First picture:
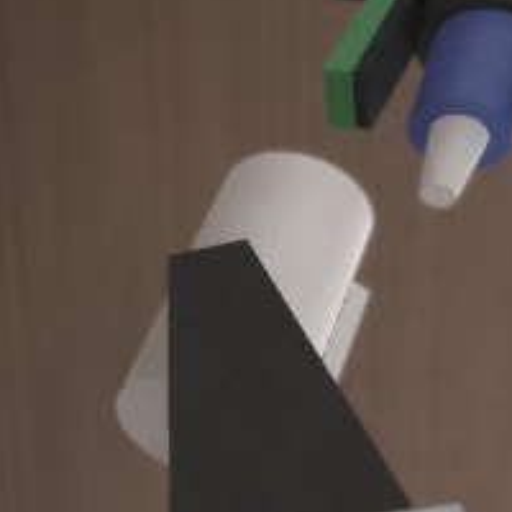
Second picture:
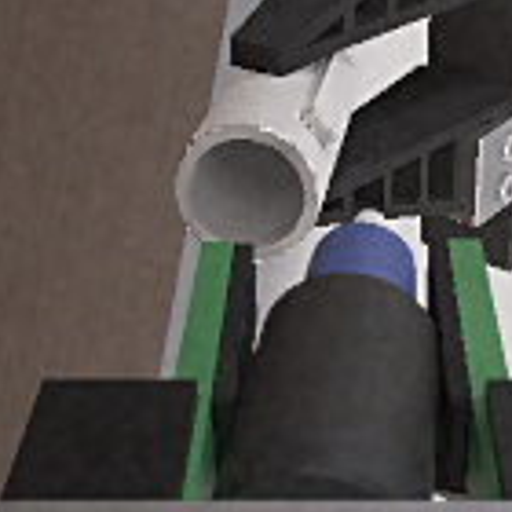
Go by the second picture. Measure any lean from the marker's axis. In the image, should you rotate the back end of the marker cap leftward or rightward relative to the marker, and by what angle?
Leftward, 2°
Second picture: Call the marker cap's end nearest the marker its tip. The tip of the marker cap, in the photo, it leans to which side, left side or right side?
left
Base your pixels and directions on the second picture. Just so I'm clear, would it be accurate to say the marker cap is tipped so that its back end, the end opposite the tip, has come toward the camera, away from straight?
No
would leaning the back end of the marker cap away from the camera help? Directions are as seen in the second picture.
no
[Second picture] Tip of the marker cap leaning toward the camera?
Yes
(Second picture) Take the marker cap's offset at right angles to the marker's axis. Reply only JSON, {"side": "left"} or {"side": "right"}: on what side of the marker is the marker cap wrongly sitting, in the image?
{"side": "left"}
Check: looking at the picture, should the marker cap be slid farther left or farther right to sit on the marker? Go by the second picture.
Farther right
